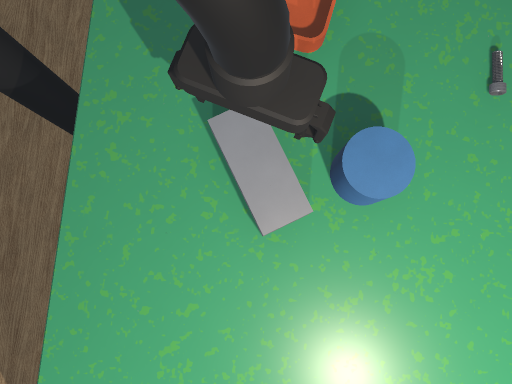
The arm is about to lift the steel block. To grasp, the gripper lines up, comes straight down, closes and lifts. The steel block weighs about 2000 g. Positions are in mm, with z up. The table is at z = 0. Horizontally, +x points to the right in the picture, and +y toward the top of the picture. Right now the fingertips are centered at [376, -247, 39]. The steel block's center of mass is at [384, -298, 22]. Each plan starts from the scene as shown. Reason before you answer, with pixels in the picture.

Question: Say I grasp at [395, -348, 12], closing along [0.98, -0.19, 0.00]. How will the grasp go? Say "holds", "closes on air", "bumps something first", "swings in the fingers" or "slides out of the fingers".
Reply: Open fingertips: [226, 213] and [317, 231]
Their height above the table: 12 mm
Way in: clear.
The fingers overlap it by 31 mm from their tips.
They meet a corner or a slope.
That's too steep for friction to hold.
Answer: slides out of the fingers

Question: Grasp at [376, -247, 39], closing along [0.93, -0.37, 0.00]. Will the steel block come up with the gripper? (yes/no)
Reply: Open fingertips: [207, 94] and [296, 129]
Their height above the table: 39 mm
Way in: clear.
The fingers overlap it by 4 mm from their tips.
They meet a corner or a slope.
That's too steep for friction to hold.
Answer: no
